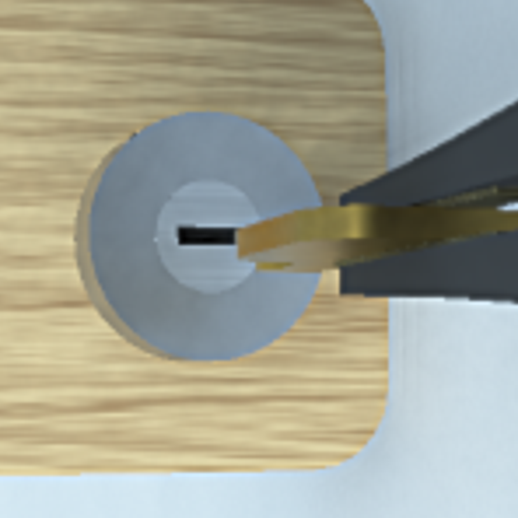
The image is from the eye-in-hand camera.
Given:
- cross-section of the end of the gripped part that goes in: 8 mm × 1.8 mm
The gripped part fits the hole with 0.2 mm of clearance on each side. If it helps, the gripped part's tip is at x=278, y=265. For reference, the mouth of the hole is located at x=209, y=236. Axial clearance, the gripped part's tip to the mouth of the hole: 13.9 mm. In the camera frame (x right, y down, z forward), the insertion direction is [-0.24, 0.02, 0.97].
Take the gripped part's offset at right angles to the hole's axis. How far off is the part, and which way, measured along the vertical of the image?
5 mm toward the bottom

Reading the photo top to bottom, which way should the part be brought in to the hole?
Toward the top

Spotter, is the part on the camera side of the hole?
No

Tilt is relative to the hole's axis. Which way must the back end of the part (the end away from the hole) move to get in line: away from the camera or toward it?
Away from the camera

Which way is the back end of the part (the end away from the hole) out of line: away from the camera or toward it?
Toward it
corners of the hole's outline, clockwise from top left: x=177, y=226, x=241, y=227, x=241, y=245, x=177, y=244
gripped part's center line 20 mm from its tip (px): x=344, y=251
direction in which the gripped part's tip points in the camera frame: [-0.20, 0.02, 0.98]
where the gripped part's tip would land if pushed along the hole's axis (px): x=237, y=274
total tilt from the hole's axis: 2°
